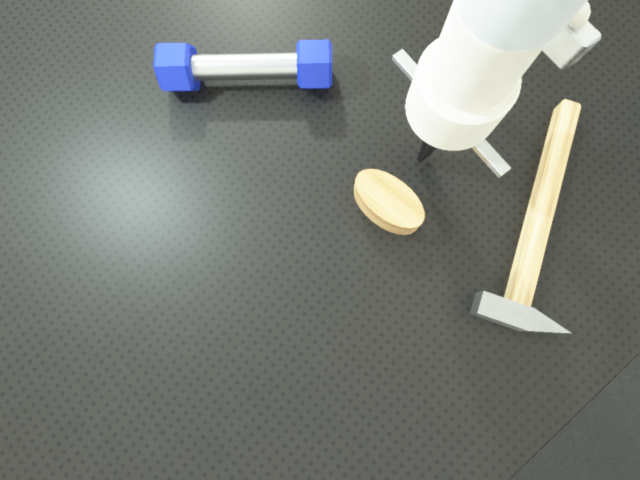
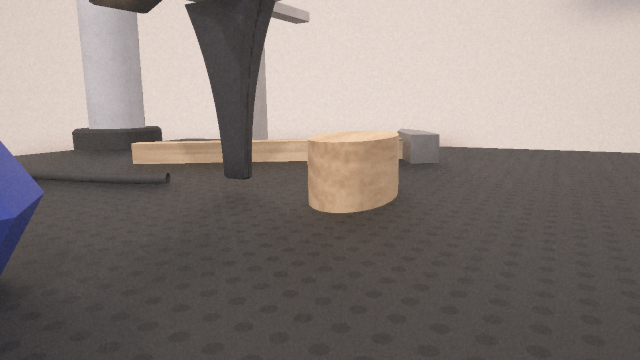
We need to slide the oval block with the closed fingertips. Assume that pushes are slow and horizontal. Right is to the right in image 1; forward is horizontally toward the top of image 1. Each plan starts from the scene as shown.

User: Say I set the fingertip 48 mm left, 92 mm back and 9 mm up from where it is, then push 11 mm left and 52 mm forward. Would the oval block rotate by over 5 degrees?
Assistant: Yes.

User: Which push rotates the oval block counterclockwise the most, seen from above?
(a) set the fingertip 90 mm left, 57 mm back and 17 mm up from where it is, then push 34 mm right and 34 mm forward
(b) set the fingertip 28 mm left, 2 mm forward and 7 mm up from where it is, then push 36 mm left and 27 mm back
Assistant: (b)

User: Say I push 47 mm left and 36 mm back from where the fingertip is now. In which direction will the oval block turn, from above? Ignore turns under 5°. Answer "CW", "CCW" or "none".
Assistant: CCW

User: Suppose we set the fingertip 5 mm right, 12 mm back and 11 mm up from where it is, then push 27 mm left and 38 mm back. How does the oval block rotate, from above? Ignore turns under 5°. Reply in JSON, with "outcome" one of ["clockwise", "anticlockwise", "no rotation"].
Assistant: {"outcome": "clockwise"}

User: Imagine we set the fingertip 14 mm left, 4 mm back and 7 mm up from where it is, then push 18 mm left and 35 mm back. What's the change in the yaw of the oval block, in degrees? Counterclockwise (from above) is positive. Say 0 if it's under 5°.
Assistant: 0

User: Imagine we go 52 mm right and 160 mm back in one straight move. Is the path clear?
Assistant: No.

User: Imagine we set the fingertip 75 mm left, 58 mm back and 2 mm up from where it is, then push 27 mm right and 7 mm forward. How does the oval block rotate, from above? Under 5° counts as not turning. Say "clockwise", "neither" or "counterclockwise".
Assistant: neither

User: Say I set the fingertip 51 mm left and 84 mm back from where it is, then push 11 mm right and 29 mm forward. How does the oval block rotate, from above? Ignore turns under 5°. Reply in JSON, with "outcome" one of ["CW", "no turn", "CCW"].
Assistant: {"outcome": "no turn"}

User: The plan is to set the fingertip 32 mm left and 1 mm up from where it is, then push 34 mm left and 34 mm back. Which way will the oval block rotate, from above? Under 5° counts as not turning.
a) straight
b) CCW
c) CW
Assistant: b

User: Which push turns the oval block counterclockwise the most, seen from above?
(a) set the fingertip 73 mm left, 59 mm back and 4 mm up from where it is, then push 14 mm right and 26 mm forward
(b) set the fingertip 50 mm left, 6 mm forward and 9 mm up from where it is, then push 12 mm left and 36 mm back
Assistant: (b)

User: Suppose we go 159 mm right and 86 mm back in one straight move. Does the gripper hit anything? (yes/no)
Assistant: yes

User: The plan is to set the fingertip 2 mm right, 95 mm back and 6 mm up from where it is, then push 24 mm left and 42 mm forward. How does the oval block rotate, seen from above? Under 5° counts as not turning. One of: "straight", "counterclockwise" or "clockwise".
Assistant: counterclockwise

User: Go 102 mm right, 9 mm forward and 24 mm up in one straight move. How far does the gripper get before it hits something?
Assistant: All the way
